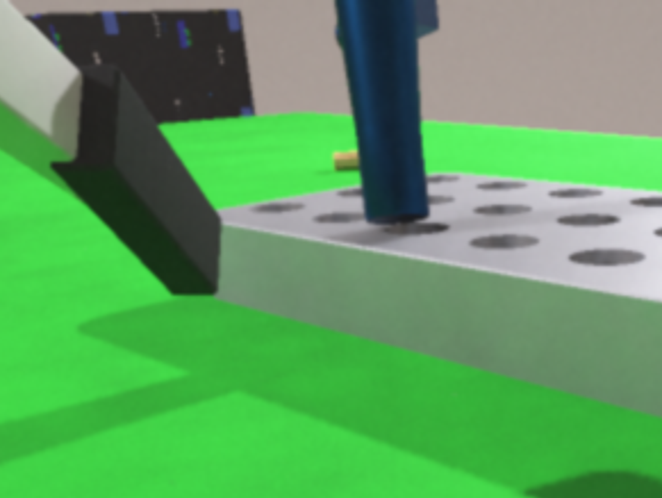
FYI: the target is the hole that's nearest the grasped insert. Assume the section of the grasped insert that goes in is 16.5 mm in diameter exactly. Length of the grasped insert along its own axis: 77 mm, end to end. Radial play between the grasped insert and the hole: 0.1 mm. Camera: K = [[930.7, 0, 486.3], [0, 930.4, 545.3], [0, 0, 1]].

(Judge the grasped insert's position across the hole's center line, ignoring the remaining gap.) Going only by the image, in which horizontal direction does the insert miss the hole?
Leftward

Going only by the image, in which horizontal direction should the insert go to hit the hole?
Rightward

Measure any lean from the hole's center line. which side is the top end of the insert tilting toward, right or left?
left

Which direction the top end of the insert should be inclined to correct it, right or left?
It should be inclined to the right.

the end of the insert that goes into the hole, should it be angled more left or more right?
left

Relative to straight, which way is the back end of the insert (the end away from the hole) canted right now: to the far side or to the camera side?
Far side

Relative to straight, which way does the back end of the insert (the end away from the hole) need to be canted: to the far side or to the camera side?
Camera side
